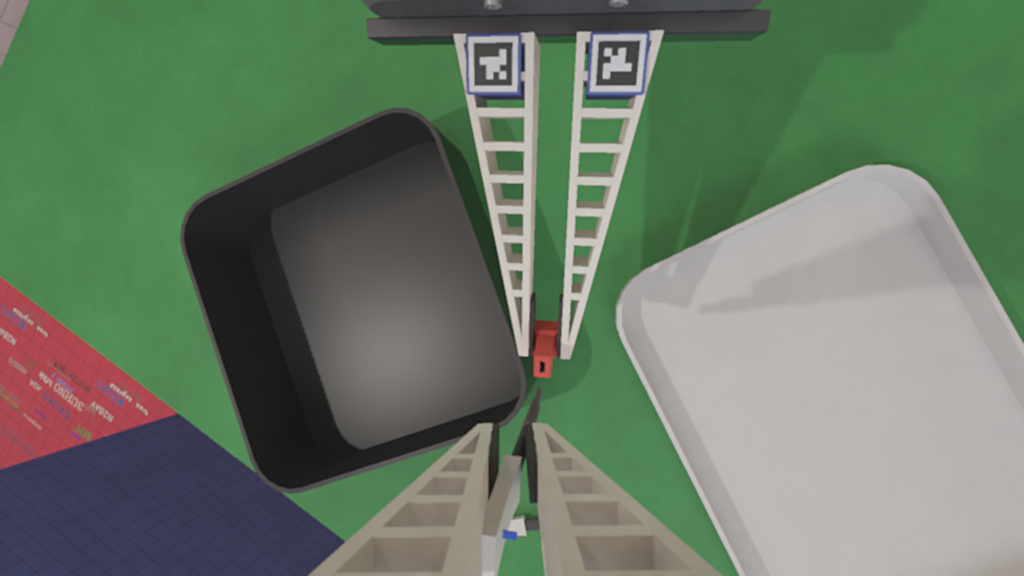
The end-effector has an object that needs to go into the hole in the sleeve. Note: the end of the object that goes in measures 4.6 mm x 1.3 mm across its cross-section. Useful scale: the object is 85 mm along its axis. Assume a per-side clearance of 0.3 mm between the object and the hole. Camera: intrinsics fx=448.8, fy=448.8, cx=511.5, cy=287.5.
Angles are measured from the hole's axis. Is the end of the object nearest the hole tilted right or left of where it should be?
right
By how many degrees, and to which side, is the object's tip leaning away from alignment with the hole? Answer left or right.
3.9 degrees, right
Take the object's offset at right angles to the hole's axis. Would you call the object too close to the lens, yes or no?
No
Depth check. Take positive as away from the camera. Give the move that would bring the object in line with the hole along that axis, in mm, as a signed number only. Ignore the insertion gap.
-3.2
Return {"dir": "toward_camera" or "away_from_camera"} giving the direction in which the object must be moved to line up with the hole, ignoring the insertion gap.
{"dir": "toward_camera"}
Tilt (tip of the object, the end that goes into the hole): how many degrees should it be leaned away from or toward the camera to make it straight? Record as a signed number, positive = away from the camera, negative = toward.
-20.3°
